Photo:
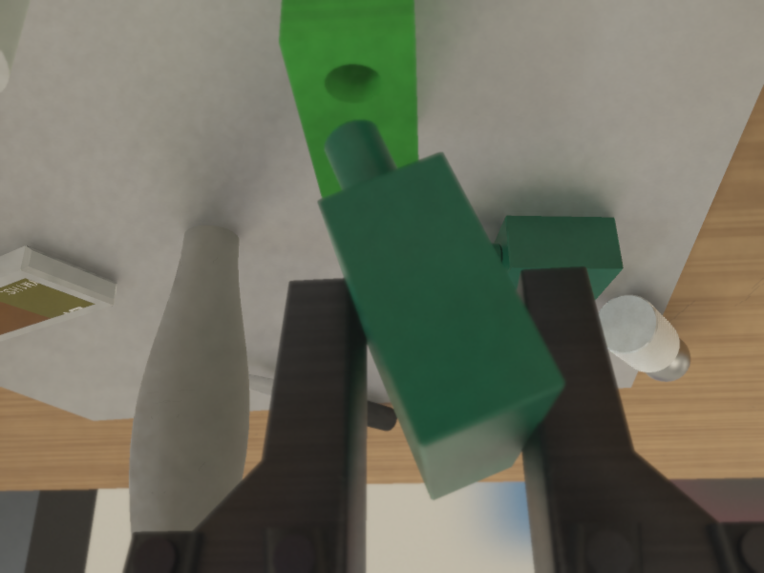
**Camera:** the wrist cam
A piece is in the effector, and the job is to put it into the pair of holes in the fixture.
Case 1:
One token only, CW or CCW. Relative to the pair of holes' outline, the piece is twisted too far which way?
CCW
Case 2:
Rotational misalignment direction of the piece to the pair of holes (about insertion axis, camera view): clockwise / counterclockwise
counterclockwise
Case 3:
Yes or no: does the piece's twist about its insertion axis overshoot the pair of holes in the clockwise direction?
No
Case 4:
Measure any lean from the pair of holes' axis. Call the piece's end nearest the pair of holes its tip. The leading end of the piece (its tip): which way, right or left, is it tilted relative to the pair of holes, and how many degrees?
Left, 21°
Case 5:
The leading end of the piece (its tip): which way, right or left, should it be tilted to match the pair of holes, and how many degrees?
Right, 21°
